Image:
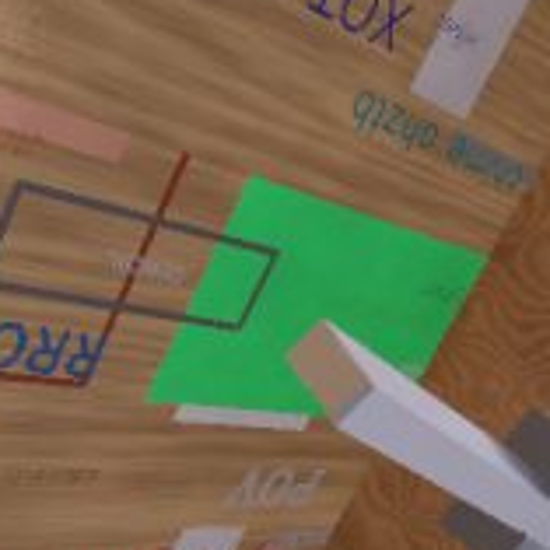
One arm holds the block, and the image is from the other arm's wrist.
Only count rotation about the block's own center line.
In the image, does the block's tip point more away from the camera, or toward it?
Toward

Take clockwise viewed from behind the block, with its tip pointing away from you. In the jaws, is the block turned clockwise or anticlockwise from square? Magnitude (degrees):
Anticlockwise, 9°

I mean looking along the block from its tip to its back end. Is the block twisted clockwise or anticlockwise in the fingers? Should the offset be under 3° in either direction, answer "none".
Clockwise

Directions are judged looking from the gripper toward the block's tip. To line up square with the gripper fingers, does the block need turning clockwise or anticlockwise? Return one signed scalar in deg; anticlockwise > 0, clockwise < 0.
-9

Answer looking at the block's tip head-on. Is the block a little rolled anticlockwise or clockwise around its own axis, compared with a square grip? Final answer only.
Clockwise
